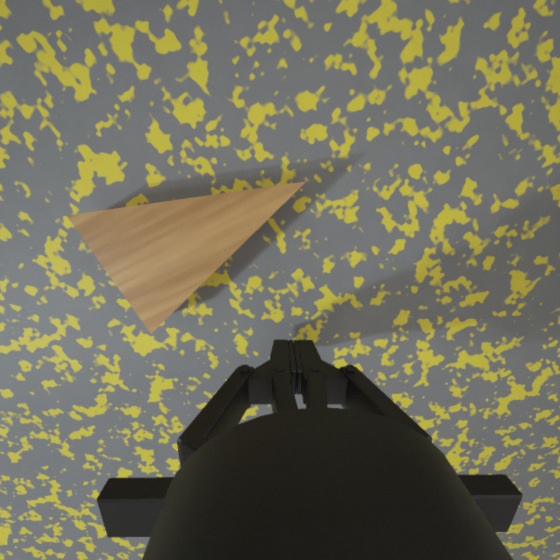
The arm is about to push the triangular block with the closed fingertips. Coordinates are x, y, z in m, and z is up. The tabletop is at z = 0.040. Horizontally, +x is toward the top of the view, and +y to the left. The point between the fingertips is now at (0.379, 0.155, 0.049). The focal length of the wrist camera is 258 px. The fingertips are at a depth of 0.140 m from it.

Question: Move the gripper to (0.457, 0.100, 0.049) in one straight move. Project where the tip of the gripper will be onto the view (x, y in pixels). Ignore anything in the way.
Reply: (416, 199)

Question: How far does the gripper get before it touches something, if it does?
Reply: All the way

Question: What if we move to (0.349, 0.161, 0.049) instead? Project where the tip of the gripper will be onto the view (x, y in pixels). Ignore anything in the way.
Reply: (280, 396)

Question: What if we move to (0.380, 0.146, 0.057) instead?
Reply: (309, 358)
